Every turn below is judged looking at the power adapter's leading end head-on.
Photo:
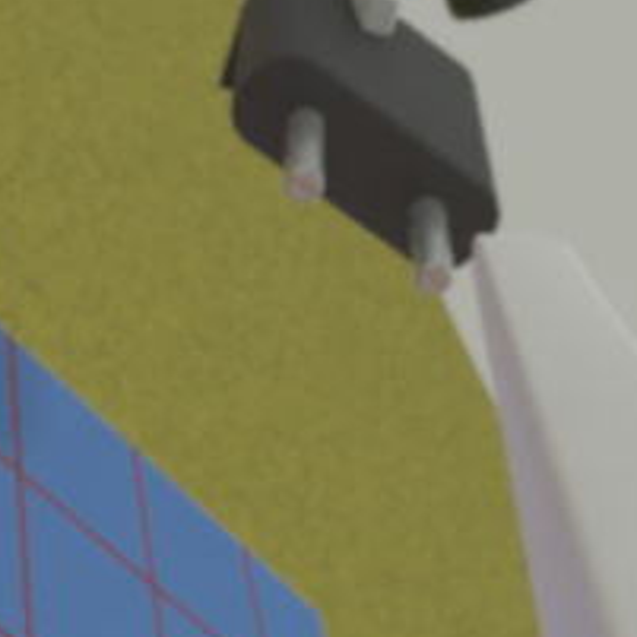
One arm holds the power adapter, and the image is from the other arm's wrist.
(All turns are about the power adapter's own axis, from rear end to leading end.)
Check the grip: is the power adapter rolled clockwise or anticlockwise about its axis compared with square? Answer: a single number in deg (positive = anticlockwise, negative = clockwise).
-20.9
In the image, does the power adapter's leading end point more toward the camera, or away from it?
Toward
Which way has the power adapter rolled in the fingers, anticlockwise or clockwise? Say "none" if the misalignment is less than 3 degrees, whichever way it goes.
Clockwise
